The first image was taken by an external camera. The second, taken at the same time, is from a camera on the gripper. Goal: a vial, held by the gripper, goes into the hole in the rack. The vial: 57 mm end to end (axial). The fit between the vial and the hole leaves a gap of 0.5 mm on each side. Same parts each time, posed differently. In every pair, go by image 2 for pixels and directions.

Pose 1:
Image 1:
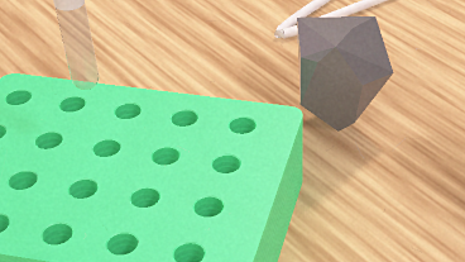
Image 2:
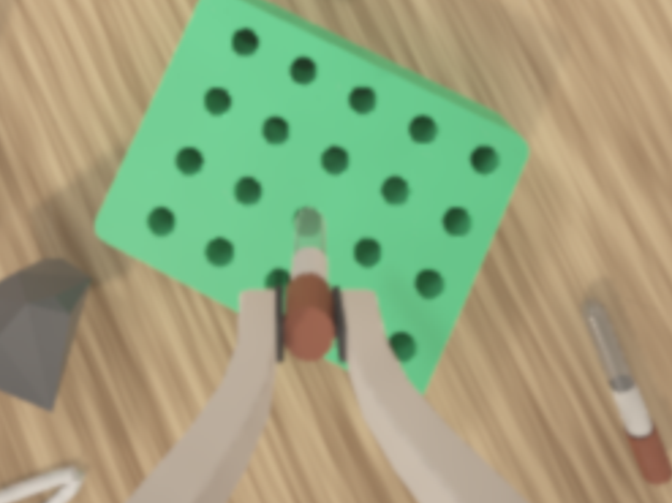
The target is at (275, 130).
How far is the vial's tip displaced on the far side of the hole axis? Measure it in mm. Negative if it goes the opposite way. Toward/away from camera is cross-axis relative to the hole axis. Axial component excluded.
12.1

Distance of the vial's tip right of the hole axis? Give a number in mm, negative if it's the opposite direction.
12.6

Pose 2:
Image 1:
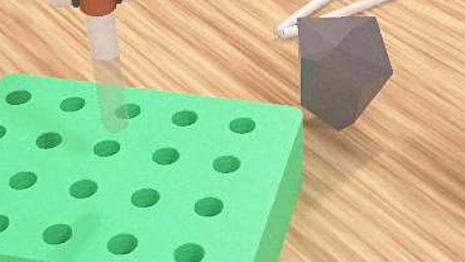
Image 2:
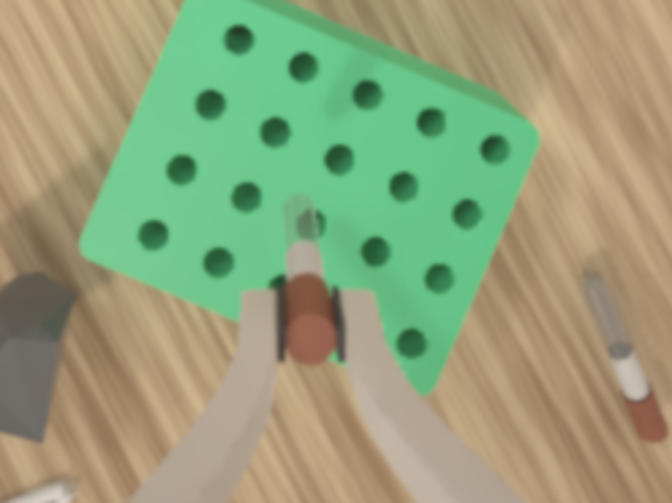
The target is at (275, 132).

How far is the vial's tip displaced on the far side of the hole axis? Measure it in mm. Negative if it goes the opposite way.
12.9

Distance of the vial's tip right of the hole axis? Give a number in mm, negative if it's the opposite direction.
3.9

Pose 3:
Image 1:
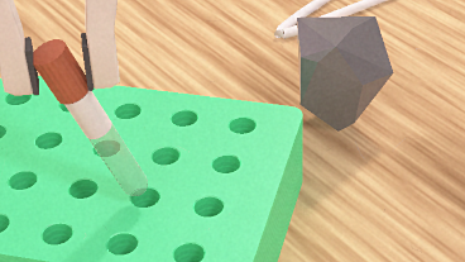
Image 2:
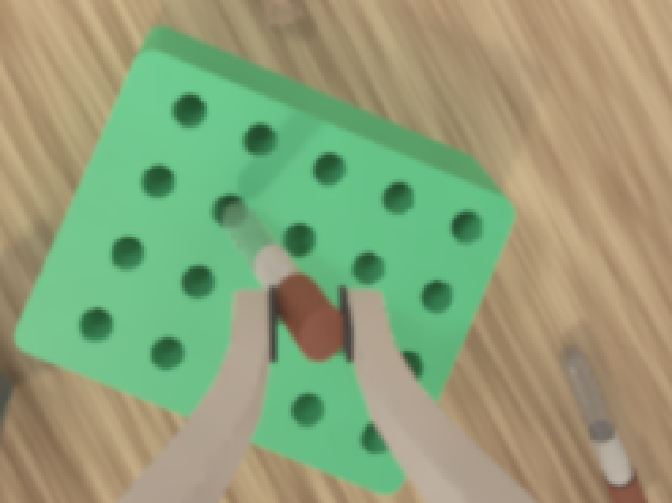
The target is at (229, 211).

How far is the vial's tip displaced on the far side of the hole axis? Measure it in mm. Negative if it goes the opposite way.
-1.3

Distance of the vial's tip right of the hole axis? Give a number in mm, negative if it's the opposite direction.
1.2

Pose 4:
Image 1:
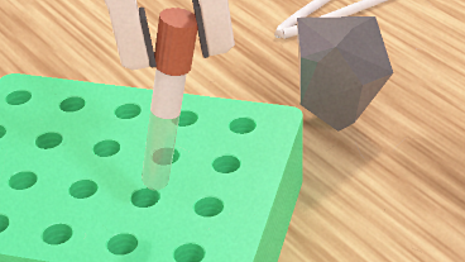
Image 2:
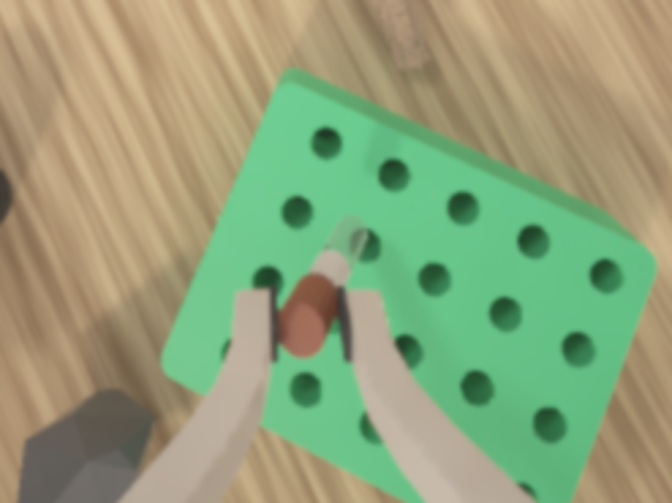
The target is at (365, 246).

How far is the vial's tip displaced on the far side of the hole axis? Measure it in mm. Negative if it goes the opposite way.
-9.4

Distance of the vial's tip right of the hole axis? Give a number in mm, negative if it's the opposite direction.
-2.1

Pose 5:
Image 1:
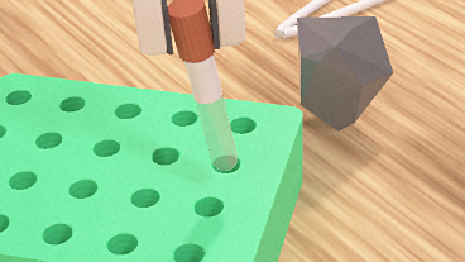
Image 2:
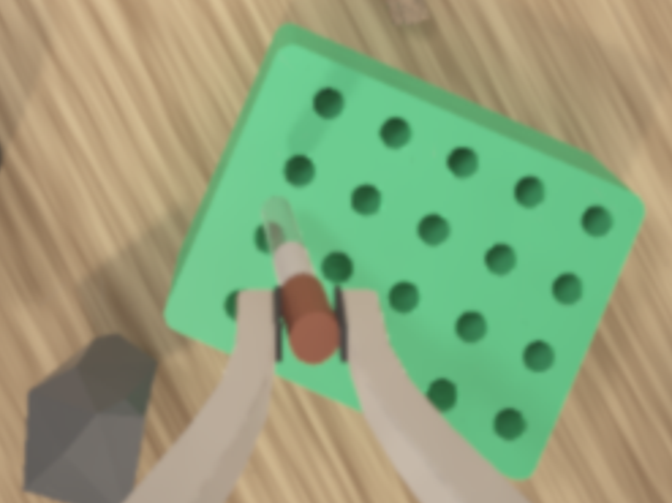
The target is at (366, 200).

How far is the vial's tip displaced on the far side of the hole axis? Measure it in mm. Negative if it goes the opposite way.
-7.4

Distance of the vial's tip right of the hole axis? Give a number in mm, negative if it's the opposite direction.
-25.3
